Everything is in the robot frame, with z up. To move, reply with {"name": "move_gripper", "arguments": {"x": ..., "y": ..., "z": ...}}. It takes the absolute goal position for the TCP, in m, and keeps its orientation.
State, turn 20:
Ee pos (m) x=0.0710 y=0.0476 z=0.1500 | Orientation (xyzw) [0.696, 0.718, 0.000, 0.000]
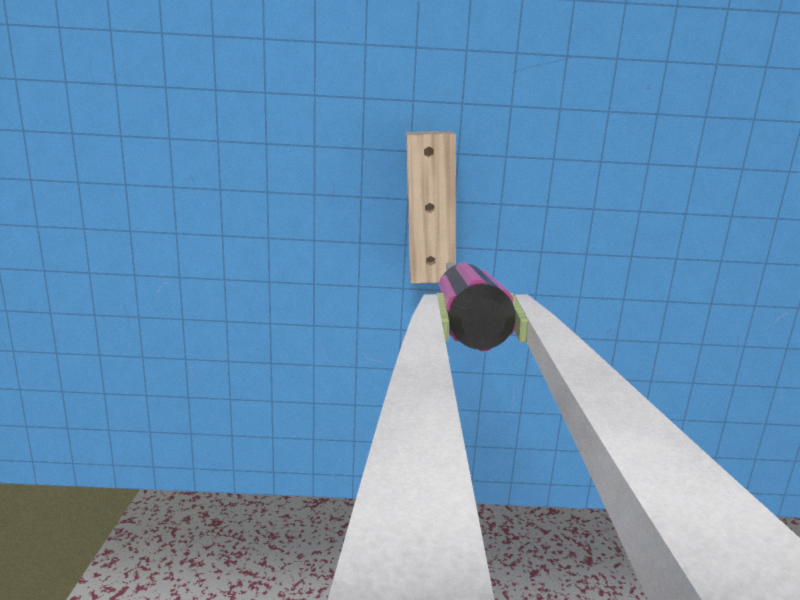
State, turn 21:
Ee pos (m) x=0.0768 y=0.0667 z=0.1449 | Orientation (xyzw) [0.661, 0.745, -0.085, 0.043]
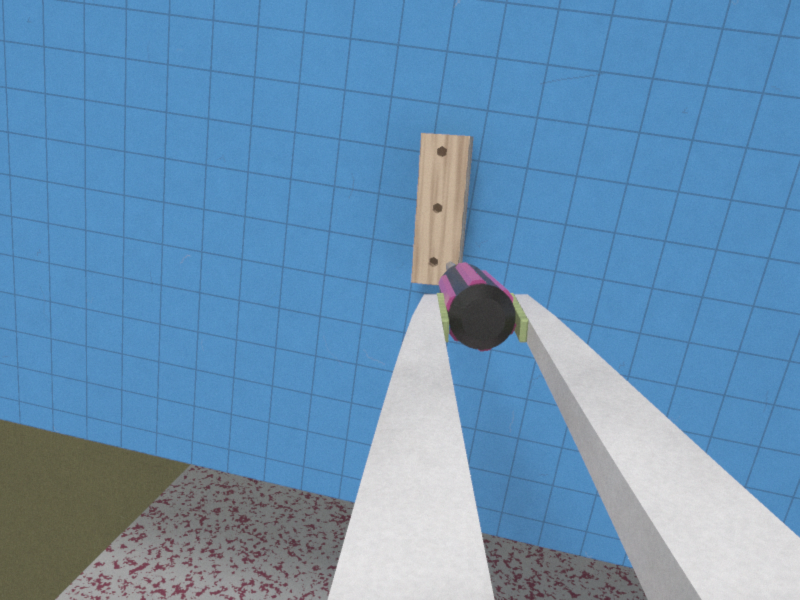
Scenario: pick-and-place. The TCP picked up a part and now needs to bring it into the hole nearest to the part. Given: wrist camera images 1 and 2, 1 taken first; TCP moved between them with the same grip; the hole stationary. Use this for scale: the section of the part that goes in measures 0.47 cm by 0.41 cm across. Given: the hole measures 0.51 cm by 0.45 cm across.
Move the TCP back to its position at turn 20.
{"name": "move_gripper", "arguments": {"x": 0.0710, "y": 0.0476, "z": 0.1500}}
